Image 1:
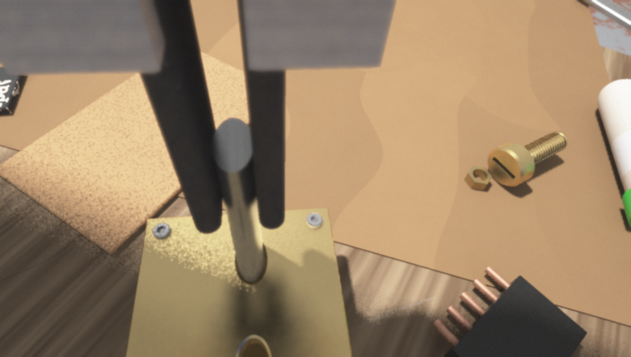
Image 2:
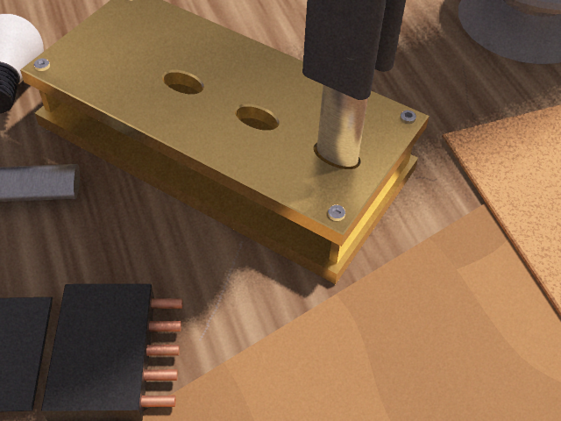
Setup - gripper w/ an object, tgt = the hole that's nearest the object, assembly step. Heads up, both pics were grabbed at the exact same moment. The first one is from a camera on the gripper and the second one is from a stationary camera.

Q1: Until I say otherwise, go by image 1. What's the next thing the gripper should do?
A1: It's lined up and straight, so push it straight in.
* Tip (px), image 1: (250, 258)
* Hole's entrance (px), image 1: (251, 259)
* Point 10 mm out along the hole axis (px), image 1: (248, 244)
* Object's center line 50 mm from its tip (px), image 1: (234, 154)
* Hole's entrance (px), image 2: (336, 154)
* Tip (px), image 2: (337, 154)
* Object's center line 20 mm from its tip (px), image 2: (342, 109)
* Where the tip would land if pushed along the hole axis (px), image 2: (337, 154)
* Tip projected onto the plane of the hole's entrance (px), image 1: (250, 259)

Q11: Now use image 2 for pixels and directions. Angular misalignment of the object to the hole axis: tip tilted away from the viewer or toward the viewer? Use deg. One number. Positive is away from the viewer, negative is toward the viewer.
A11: 0

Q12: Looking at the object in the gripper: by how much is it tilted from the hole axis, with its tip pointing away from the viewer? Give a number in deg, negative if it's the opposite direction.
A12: 0
